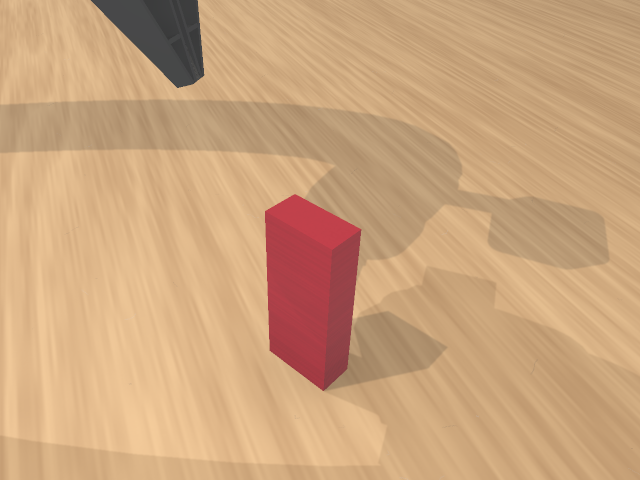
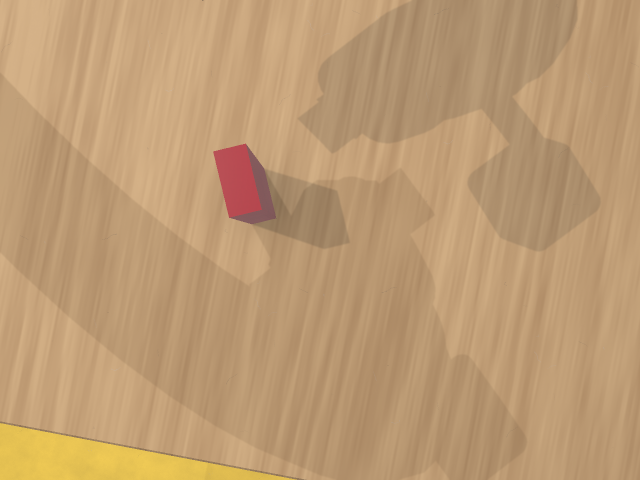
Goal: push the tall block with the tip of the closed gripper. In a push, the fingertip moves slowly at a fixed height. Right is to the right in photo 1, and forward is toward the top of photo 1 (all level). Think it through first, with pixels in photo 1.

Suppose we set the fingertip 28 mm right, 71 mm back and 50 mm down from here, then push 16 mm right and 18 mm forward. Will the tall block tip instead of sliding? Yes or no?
Center of mass: (309, 297)
Path: (253, 318) to (303, 282)
The push is 41 mm up, and the edge of the base is 7 mm past the center of mass.
Tipping takes table friction over about 0.2, and most tables have more.
Answer: Yes
